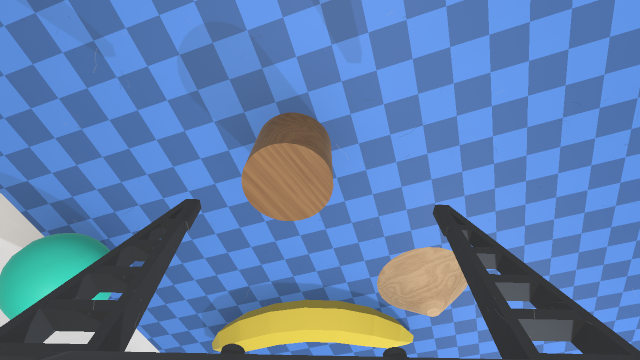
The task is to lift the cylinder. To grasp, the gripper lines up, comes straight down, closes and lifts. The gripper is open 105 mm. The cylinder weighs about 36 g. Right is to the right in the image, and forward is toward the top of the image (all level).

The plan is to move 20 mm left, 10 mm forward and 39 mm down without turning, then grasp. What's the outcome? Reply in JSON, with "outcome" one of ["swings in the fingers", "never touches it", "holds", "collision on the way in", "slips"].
{"outcome": "holds"}
